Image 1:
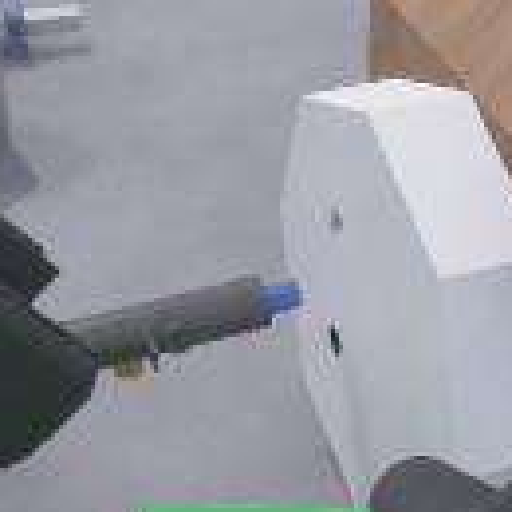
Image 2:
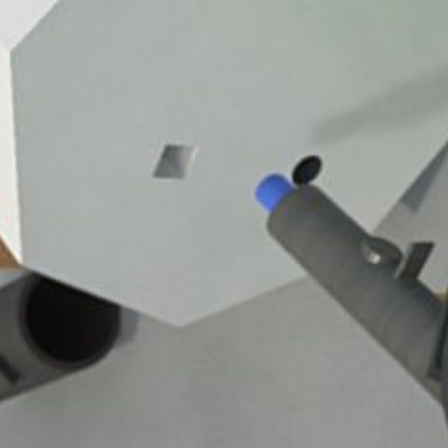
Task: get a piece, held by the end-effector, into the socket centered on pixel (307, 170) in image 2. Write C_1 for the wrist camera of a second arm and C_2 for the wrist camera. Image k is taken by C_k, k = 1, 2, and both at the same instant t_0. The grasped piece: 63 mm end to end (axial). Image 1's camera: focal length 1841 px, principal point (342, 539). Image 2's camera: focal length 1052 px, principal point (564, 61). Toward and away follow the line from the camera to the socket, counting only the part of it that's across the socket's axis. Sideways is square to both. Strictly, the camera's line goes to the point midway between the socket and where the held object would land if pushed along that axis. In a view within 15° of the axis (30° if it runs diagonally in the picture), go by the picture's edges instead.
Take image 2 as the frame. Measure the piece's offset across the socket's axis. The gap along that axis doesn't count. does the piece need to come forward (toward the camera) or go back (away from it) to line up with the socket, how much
back, 8.6 mm
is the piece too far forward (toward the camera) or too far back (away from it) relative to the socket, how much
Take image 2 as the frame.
too far forward, 8.6 mm
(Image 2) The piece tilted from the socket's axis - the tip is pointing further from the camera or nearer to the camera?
nearer
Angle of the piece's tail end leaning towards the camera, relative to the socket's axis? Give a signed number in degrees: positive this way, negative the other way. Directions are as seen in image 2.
-3
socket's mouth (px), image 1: (334, 341)
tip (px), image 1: (297, 292)
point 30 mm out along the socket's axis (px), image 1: (119, 390)
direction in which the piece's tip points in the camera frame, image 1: [0.93, -0.26, 0.24]
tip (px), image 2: (269, 187)
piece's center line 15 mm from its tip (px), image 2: (353, 268)
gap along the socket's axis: 5.5 mm
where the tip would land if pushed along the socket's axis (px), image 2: (243, 161)
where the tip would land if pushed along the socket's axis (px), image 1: (337, 283)
